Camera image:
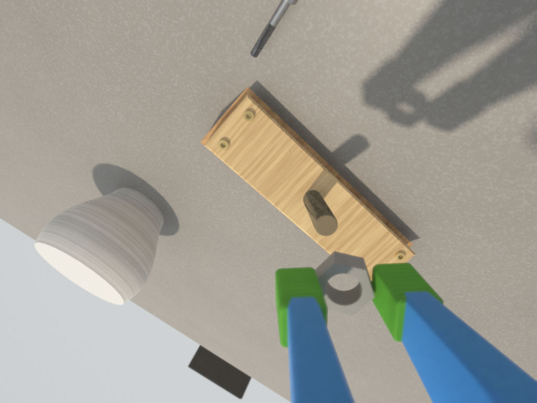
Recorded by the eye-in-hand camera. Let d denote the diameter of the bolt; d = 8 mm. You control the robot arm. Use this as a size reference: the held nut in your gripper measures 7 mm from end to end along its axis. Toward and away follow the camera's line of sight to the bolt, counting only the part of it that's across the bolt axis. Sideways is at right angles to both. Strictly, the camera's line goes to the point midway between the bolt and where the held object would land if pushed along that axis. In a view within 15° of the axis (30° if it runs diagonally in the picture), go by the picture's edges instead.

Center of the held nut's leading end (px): (343, 275)
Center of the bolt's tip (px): (326, 225)
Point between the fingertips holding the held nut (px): (342, 283)
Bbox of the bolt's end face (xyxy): [315, 215, 337, 236]
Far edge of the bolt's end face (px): (331, 235)
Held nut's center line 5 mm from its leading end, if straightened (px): (348, 286)
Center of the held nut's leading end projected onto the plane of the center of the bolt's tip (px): (322, 233)
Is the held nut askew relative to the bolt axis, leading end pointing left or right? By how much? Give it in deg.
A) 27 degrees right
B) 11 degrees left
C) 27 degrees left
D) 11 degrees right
D
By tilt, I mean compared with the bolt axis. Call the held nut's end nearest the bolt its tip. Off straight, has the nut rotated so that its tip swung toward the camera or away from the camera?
Away from the camera
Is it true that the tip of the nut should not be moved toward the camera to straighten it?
No
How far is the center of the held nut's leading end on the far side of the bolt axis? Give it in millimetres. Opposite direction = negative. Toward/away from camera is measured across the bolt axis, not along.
1.8
